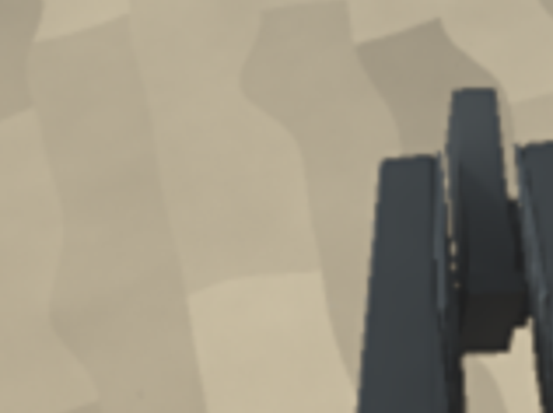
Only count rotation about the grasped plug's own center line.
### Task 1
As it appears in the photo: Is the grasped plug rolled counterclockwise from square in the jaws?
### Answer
no
